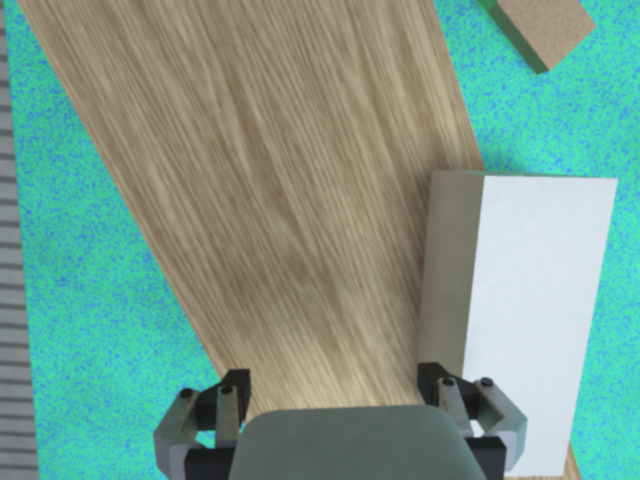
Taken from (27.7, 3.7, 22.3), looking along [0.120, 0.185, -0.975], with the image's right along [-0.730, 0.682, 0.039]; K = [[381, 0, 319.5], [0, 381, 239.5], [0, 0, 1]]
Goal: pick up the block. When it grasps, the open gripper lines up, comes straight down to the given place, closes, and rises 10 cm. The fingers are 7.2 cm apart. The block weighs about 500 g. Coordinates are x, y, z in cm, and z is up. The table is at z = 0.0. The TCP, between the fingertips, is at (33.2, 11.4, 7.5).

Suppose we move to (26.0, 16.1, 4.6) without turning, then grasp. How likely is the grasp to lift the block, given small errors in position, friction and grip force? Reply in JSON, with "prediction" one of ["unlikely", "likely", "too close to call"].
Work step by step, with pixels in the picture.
Open fingertips: (427, 316) and (567, 312)
Their height above the table: 4.6 cm
Way in: clear.
The fingers overlap it by 2.1 cm from their tips.
Width at the pads: 5.6 cm
Once gripped, the pads press on it head-on.
Weight: about 500 g
Center of mass: (492, 311), 0.4 cm horizontally from the middle of where it's gripped
The pads can hold that.
Answer: {"prediction": "likely"}
